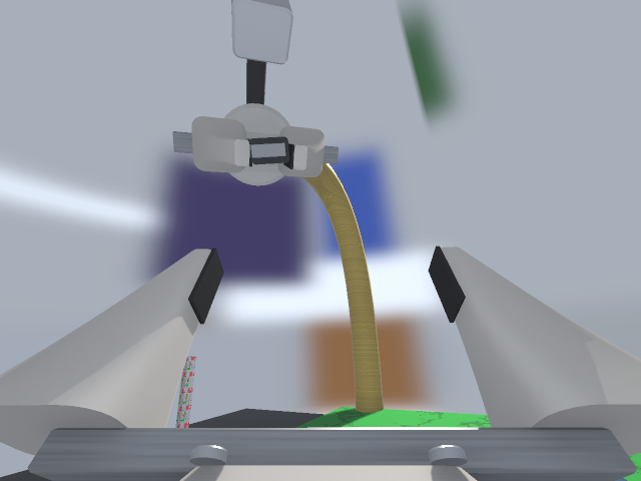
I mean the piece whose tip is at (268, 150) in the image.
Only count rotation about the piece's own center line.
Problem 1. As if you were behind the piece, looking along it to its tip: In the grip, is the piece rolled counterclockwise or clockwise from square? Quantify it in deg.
Clockwise, 7.9°
